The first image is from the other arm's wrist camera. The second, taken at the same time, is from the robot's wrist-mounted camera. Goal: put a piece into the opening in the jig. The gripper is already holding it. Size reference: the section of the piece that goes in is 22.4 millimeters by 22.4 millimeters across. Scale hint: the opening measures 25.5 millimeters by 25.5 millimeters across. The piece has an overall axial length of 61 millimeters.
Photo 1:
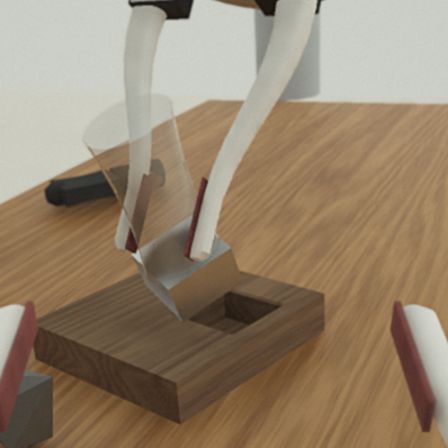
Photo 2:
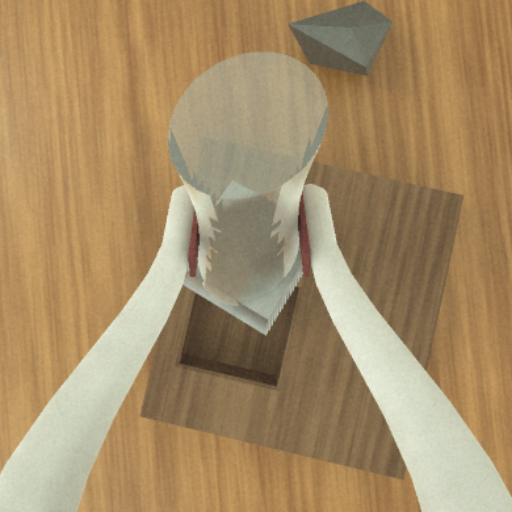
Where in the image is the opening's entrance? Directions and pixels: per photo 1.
[227, 308]

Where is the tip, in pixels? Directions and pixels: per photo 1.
[194, 285]

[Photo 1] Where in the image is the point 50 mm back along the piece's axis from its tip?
[140, 153]

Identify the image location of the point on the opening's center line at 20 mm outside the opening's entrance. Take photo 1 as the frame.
[224, 252]

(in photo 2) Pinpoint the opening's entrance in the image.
[239, 325]

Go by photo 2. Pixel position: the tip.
[249, 269]

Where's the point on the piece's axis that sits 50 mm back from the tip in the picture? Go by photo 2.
[249, 159]

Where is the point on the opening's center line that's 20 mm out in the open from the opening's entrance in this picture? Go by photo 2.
[235, 341]

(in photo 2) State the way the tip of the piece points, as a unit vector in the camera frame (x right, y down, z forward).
[0.00, 0.44, 0.90]

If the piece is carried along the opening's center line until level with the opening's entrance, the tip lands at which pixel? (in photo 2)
[250, 265]

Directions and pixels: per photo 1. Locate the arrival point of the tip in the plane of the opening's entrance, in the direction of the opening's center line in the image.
[197, 326]

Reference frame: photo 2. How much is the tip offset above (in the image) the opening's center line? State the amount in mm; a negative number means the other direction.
15.1

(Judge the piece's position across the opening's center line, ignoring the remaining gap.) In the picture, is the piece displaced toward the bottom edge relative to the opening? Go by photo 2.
No

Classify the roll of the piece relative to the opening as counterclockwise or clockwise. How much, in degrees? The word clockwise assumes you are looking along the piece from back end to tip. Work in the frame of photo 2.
Clockwise, 19°

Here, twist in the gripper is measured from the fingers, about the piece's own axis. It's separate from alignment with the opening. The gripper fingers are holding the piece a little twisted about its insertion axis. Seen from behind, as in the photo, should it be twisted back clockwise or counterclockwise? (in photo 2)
Counterclockwise

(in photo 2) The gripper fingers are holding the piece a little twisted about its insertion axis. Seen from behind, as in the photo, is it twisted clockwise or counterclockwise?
Clockwise

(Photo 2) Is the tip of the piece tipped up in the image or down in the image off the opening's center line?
Down

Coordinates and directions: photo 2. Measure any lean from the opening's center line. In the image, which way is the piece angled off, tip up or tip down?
Tip down

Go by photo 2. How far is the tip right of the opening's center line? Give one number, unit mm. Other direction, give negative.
2.9

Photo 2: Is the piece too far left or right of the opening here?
right

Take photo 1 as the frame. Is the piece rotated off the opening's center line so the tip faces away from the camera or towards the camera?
Away
